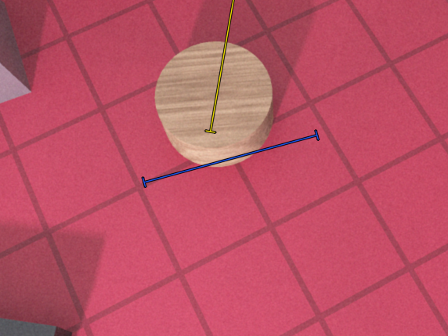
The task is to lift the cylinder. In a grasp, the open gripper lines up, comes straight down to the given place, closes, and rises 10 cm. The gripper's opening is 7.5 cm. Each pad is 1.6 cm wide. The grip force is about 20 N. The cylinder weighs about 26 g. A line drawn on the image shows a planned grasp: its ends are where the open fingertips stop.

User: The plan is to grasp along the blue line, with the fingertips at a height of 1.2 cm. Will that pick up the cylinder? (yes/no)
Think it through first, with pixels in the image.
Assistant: Open fingertips: (144, 182) and (316, 135)
Way in: clear.
The fingers overlap it by 1.1 cm from their tips.
They meet a corner or a slope.
That's too steep for friction to hold.
Answer: no
